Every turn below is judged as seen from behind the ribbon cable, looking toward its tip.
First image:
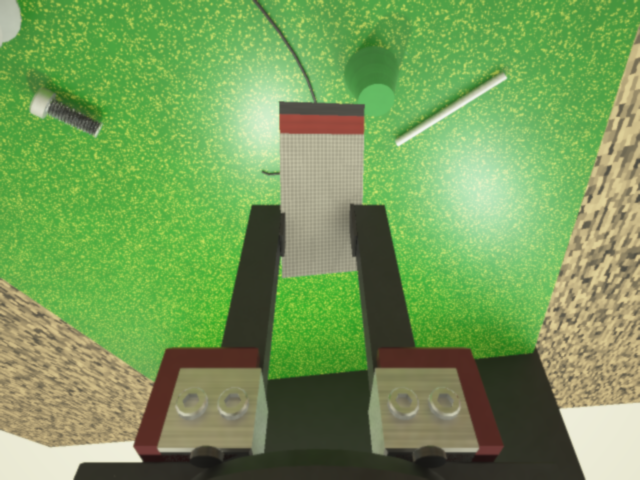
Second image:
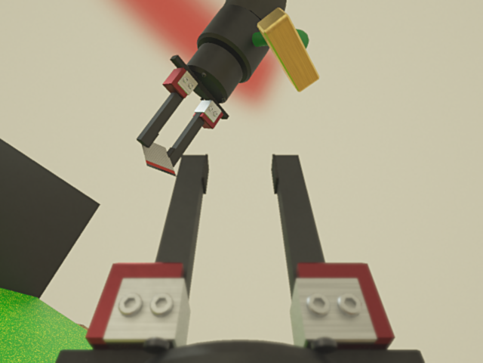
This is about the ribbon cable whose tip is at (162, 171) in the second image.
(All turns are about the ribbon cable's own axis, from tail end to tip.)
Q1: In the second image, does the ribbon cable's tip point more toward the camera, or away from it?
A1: Toward
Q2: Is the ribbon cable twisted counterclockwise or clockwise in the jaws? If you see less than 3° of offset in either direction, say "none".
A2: Clockwise
